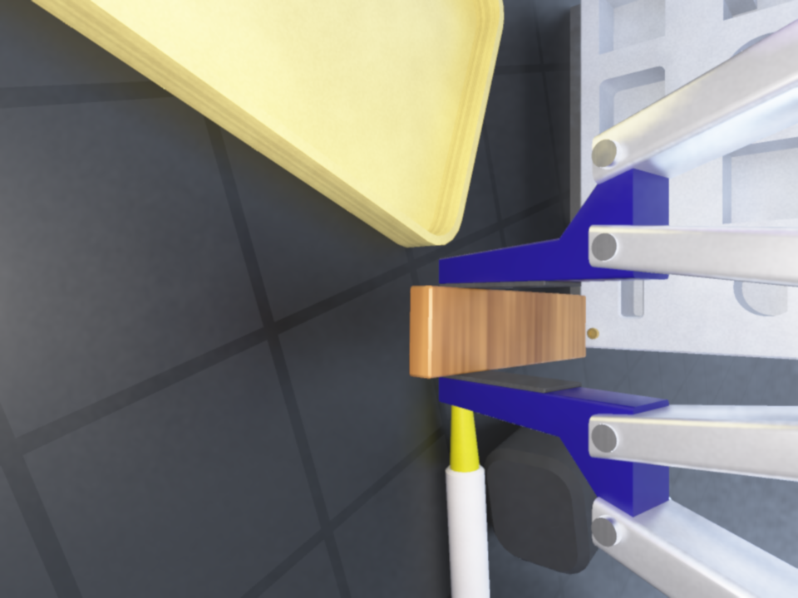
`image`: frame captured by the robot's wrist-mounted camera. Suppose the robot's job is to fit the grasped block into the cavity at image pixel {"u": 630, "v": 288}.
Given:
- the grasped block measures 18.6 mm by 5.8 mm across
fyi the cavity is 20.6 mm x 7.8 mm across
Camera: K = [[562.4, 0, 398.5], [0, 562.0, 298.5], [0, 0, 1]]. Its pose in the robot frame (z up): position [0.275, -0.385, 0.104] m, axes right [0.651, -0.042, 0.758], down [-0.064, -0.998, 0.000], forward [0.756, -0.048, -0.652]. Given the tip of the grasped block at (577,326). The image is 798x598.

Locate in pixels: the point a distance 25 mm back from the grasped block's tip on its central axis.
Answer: (537,327)
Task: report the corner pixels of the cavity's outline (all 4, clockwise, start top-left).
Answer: (620,260), (641,259), (641,317), (620,316)
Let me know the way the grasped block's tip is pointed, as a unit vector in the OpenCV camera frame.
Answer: [0.66, 0.02, 0.75]
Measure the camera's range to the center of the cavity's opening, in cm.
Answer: 22.2 cm
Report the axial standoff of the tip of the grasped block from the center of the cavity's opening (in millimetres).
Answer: 45
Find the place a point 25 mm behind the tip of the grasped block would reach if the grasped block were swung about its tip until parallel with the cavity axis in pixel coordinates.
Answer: (539,329)
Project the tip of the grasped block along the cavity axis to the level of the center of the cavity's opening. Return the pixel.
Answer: (628,321)
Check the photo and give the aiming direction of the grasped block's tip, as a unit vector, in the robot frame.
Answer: [1.00, -0.08, 0.01]
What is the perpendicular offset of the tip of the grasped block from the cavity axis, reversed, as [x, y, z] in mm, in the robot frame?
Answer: [0.8, 12.1, 0.8]
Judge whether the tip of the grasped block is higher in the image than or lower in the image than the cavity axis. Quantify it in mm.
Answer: 12 mm lower
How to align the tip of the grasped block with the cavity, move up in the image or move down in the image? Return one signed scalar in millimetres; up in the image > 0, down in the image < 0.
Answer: 12
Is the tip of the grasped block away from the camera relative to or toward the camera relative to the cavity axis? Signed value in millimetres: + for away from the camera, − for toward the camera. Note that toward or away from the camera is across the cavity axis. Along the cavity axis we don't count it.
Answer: 1
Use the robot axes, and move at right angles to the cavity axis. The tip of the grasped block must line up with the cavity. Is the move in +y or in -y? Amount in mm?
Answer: 12 mm +y
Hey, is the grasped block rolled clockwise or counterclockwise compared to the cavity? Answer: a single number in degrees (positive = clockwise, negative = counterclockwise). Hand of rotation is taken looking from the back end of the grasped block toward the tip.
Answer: 0
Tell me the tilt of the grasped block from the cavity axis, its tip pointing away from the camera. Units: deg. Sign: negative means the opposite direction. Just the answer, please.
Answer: -1
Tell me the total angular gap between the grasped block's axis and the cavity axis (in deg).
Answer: 1
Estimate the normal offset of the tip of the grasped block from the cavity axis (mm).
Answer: 12
